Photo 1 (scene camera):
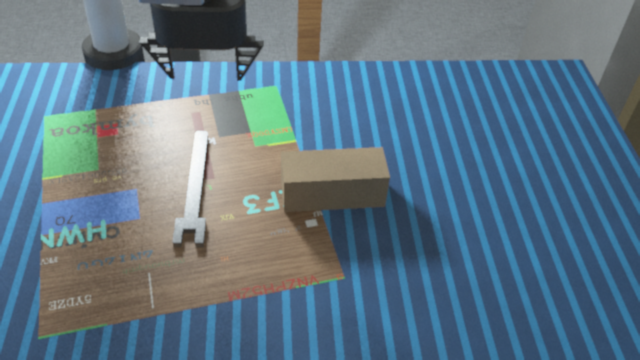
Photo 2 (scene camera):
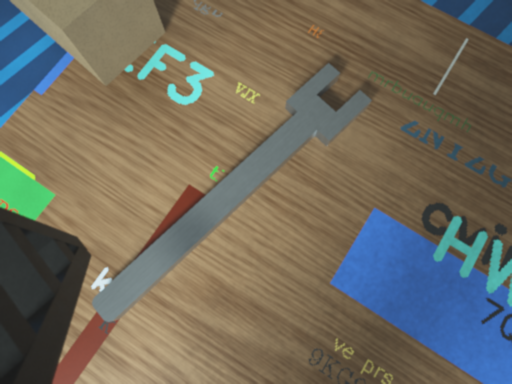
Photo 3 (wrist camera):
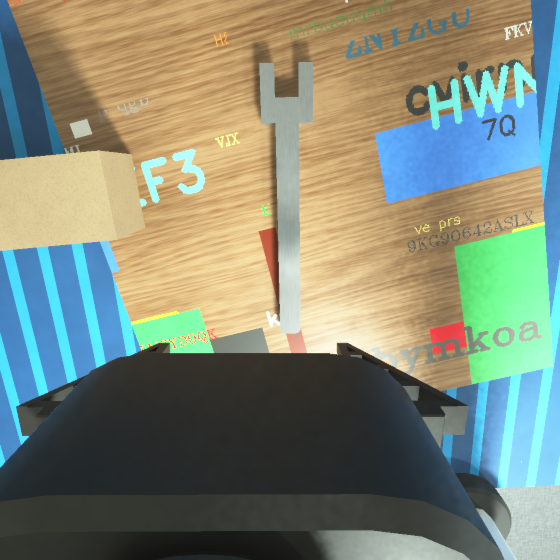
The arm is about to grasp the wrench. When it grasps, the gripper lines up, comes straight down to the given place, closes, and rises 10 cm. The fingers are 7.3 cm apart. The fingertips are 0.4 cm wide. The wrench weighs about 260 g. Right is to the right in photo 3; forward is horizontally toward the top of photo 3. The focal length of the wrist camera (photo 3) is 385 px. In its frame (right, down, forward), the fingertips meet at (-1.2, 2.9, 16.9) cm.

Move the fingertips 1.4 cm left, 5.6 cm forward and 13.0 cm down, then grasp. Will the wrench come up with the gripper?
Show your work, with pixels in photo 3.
Open fingertips: (193, 196) and (293, 196)
Their height above the table: 0.7 cm
Way in: a finger hits the wrench at (293, 194).
Answer: No
